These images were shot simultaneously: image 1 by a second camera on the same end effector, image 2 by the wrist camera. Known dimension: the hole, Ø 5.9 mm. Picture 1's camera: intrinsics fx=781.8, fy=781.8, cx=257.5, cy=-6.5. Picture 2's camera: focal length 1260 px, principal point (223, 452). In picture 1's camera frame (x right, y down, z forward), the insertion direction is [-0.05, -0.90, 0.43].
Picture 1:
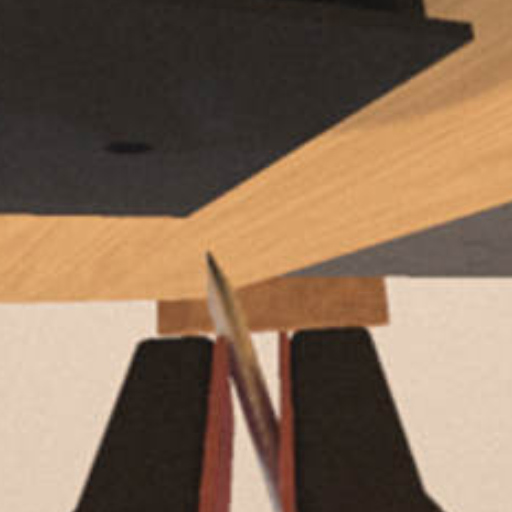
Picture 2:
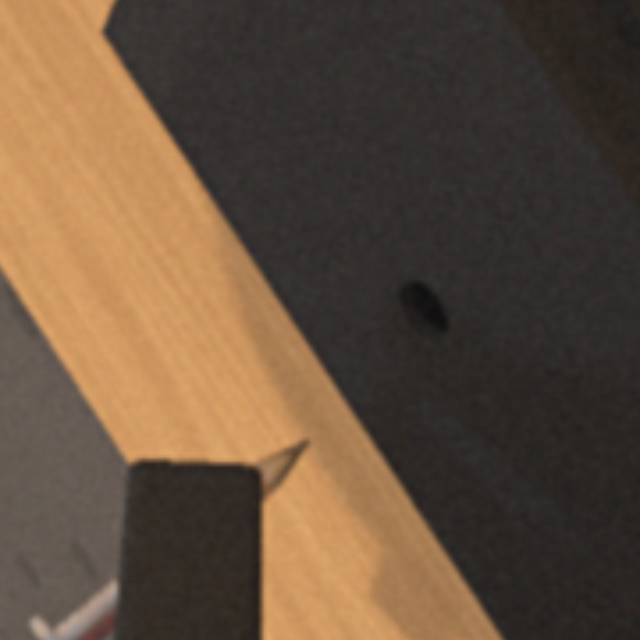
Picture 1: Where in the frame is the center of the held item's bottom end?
(207, 251)

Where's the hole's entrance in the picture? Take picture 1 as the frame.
(129, 148)

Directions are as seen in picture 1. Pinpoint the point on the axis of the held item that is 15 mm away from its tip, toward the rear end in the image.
(252, 393)

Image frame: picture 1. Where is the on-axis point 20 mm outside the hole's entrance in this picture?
(125, 331)

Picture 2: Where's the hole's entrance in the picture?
(423, 310)

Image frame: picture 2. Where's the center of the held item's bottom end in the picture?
(307, 441)

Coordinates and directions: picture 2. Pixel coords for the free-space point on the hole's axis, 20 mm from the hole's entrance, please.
(247, 420)

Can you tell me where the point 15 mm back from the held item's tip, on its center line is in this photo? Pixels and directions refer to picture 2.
(179, 549)

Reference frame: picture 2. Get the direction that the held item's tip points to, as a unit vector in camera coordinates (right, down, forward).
[0.76, -0.63, 0.14]

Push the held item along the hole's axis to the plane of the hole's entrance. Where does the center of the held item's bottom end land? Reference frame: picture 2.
(406, 376)

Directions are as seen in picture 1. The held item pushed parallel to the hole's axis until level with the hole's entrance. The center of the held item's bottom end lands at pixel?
(204, 142)

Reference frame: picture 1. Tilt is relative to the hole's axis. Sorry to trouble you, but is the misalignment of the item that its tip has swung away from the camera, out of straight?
Yes

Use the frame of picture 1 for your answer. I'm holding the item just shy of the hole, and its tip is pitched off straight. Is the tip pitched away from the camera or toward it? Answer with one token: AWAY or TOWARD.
AWAY

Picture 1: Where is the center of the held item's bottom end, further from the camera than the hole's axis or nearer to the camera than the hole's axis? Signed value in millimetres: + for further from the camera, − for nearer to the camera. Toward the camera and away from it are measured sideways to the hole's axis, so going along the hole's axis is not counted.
-1.6

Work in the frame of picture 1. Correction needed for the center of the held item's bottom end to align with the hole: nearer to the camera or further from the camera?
further

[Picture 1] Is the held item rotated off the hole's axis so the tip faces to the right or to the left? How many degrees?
left, 17°

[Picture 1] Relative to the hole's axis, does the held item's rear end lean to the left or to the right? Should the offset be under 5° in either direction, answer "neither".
right

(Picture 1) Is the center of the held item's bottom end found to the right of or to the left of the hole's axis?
right

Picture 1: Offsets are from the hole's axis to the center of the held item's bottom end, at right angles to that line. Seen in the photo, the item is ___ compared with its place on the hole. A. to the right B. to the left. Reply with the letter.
A
